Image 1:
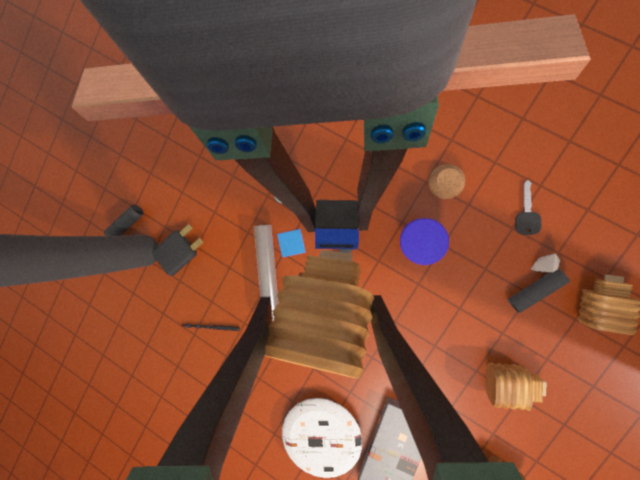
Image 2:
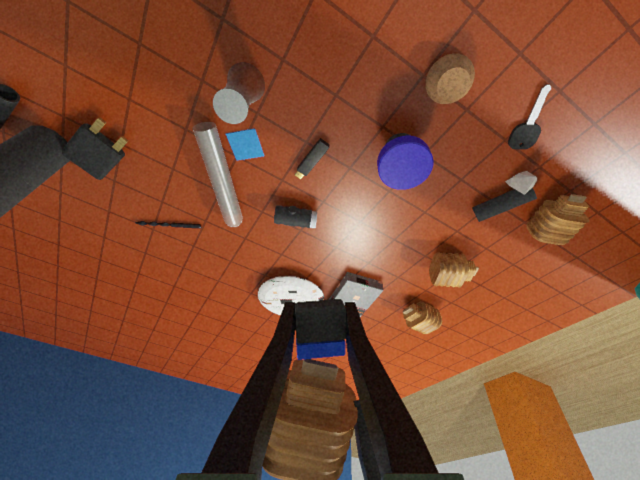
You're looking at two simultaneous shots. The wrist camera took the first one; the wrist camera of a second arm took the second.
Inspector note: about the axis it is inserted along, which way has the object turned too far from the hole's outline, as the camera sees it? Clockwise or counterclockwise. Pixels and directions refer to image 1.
counterclockwise
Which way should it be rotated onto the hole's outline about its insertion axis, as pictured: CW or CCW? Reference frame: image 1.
CW
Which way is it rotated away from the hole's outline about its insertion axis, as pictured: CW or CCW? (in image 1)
CCW
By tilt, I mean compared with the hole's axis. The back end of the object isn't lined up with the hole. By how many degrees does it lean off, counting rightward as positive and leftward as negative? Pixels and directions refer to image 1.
-11.7°
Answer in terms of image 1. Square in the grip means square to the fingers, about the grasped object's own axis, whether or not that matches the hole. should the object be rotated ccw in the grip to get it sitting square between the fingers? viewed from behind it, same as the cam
no
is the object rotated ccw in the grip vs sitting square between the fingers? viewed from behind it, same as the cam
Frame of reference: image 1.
yes
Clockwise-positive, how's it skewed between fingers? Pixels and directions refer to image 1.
-11.8°
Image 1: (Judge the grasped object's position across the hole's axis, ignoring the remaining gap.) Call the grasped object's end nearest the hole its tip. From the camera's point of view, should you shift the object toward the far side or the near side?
The far side
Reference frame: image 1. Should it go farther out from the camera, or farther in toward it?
Farther out from the camera, 2.2 mm.
